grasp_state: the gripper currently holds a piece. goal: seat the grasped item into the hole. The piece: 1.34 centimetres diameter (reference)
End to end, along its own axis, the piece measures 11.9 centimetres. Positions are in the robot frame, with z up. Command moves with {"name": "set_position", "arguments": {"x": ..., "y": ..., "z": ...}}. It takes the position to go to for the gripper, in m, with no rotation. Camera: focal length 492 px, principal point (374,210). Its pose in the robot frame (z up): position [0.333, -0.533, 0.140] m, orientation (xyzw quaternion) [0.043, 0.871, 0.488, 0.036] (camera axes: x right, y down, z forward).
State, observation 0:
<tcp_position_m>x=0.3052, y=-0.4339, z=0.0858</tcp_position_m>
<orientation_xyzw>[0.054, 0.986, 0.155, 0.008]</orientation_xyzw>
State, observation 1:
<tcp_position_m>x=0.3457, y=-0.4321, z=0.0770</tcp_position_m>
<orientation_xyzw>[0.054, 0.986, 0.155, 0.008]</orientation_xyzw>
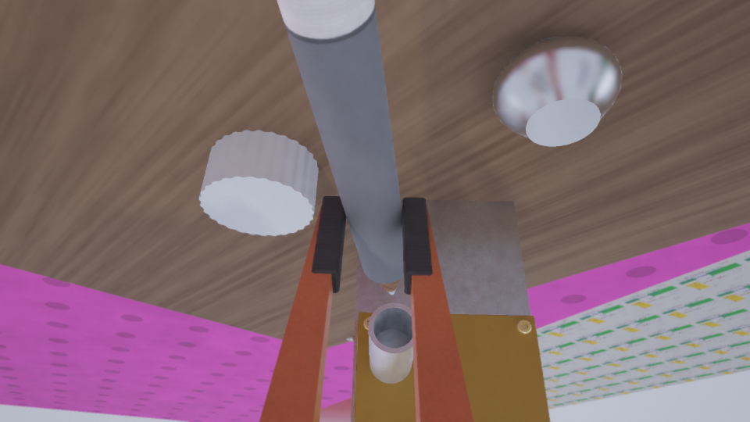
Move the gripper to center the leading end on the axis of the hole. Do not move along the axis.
{"name": "set_position", "arguments": {"x": 0.3447, "y": -0.4320, "z": 0.0853}}

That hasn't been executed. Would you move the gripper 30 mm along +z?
{"name": "set_position", "arguments": {"x": 0.3457, "y": -0.4321, "z": 0.1070}}

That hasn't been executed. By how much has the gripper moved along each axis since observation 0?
x=0.0405, y=0.0018, z=-0.0088

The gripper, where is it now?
x=0.3457, y=-0.4321, z=0.0770
